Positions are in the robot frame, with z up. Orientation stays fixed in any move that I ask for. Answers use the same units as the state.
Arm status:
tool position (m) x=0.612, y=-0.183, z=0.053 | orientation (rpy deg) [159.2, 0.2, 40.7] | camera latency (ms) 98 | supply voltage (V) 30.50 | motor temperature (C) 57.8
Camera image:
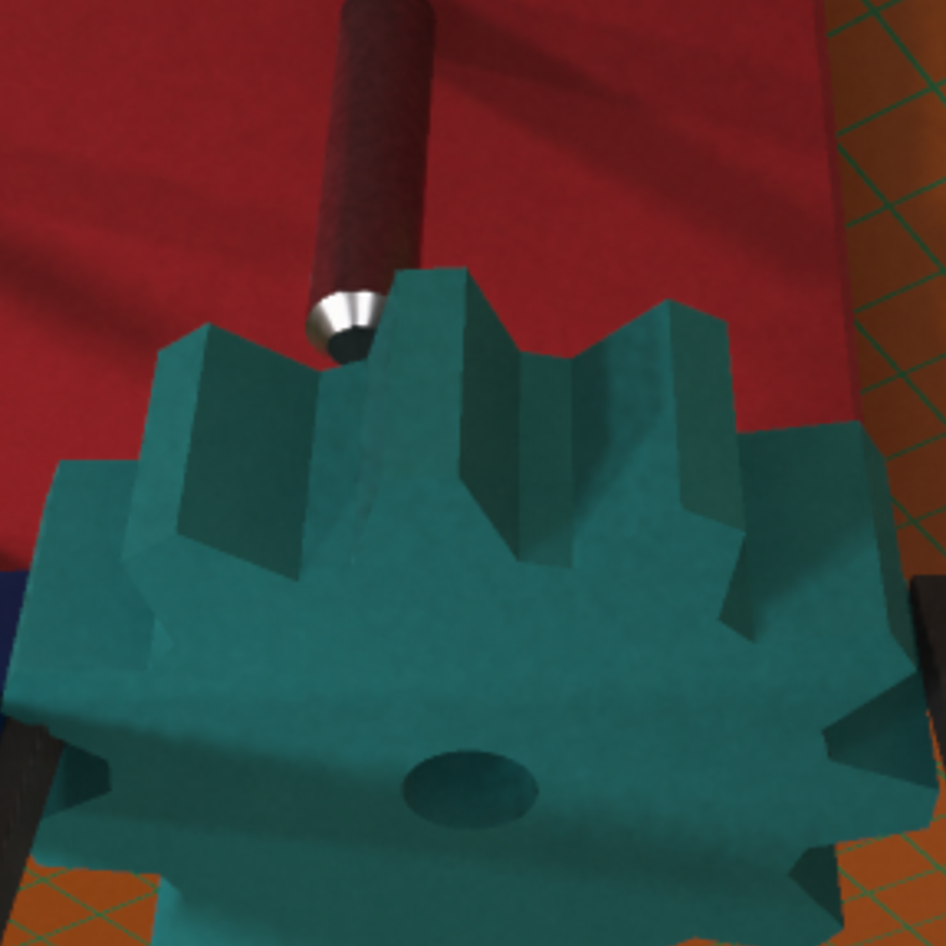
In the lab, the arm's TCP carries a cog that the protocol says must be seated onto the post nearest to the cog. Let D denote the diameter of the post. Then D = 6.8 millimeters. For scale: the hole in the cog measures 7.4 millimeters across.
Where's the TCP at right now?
x=0.612, y=-0.183, z=0.053
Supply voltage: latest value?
30.50 V
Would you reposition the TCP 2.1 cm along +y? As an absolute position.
x=0.612, y=-0.162, z=0.053
